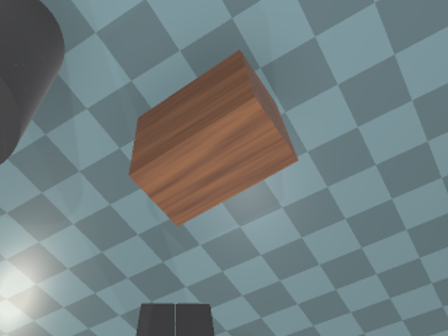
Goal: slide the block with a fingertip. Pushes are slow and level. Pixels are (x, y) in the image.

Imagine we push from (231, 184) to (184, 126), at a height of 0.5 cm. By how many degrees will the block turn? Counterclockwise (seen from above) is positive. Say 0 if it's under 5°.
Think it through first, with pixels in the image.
In the image, it goes mostly up.
The center of mass is at (209, 136). Projected to the push's height, it's at (206, 114).
The push's line passes left of the center of mass.
Pushing up, left of the center of mass, turns it clockwise.
Answer: -36
